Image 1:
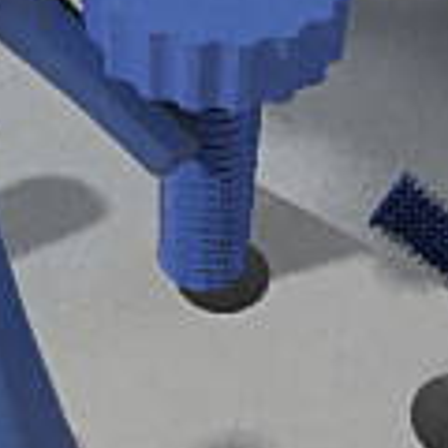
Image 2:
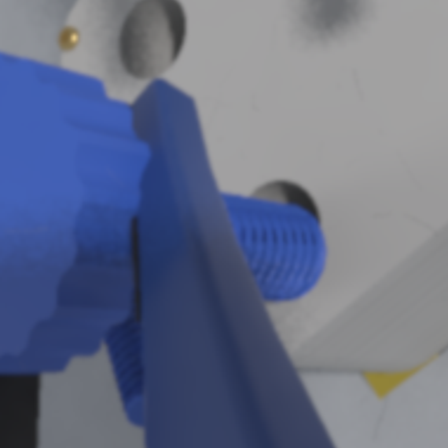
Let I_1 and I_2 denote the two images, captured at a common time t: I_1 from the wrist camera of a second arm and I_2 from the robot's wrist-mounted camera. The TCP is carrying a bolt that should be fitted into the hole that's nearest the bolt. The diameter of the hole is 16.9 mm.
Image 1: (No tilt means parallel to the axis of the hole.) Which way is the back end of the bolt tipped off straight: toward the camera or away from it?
The back end is tipped away from the camera.
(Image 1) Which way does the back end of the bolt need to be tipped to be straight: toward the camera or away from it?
The back end needs to be tipped toward the camera.
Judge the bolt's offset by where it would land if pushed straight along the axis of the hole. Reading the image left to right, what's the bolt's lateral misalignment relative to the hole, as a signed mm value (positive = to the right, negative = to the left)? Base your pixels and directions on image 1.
-3.7 mm
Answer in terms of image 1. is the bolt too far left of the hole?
yes
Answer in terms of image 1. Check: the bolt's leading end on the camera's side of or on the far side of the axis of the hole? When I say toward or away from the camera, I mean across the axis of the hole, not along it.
far side
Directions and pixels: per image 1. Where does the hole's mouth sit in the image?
(222, 274)
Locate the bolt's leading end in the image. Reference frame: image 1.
(202, 258)
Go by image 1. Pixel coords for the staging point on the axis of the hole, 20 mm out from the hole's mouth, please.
(226, 198)
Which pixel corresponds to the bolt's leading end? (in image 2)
(287, 253)
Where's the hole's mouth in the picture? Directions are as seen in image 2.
(276, 230)
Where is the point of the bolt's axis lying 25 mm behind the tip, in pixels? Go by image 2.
(186, 240)
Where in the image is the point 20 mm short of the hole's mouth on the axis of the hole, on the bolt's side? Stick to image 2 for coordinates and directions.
(201, 214)
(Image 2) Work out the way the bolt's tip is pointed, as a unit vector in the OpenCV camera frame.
[0.72, 0.11, 0.68]
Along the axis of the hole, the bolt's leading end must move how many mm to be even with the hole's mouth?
0.5 mm
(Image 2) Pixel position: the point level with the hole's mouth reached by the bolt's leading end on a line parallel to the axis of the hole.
(288, 254)
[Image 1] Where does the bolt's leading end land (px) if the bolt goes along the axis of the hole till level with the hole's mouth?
(202, 260)
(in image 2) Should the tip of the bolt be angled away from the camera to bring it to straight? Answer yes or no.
yes
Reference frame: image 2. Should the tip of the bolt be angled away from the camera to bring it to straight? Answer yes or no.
yes
